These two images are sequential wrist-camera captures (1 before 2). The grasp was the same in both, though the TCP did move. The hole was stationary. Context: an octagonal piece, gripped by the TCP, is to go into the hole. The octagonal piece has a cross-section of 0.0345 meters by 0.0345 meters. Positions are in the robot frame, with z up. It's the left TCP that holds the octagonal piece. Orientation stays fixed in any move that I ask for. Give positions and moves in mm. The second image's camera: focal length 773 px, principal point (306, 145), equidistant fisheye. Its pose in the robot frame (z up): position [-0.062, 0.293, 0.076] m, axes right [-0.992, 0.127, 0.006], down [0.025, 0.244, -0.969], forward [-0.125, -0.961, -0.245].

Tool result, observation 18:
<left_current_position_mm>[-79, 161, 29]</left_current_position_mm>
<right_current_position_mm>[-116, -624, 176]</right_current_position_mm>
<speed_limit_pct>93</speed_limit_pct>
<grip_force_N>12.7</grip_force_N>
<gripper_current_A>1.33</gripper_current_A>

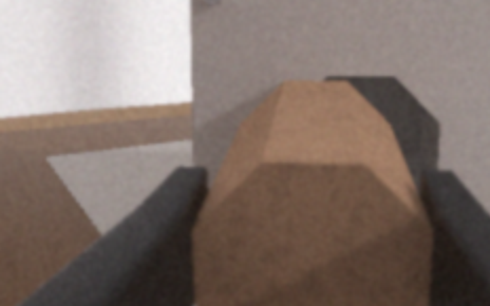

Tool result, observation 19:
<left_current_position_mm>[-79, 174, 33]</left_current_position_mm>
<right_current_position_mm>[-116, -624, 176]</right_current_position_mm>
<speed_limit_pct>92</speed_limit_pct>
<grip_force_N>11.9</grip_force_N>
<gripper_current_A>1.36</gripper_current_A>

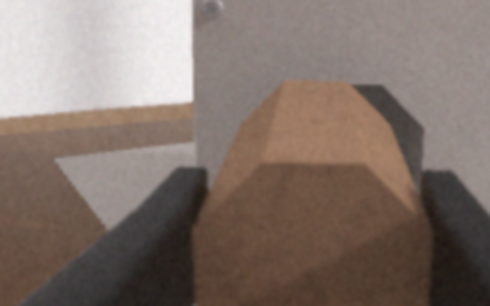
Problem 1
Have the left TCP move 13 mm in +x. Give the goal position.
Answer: [-66, 174, 33]
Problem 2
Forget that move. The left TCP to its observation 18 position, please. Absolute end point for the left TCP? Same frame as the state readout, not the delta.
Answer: [-79, 161, 29]
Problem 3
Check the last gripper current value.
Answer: 1.36 A
